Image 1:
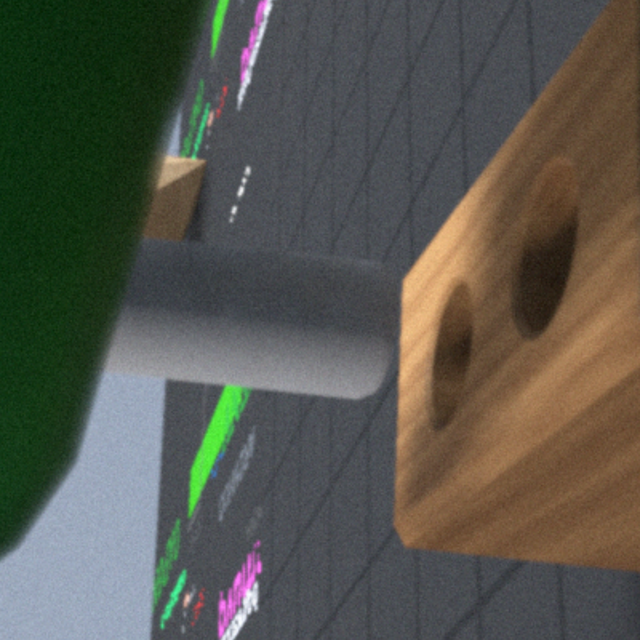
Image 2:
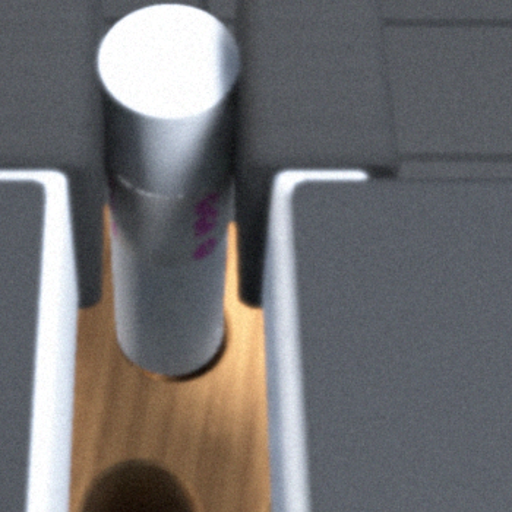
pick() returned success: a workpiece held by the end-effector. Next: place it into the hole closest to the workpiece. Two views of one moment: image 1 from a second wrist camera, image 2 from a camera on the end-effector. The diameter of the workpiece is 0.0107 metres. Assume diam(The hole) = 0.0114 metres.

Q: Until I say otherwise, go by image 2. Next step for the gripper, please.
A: Move the workpiece 0.6 mm to the right and 3.2 mm away from the viewer. Then push it straight in.
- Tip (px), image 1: (379, 331)
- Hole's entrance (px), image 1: (447, 353)
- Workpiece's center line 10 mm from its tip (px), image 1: (249, 318)
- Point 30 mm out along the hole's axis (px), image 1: (68, 317)
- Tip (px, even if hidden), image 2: (169, 330)
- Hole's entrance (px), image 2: (175, 331)
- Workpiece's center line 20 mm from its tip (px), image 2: (169, 228)
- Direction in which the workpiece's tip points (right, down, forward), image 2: [0.00, 0.63, 0.78]
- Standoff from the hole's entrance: 6.2 mm
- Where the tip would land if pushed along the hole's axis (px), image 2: (169, 359)
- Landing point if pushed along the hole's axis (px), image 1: (460, 339)
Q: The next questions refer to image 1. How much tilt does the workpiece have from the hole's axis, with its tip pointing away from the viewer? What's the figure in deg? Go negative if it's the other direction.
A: 1
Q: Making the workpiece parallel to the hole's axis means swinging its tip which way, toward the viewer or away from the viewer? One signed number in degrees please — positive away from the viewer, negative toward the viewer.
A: -1
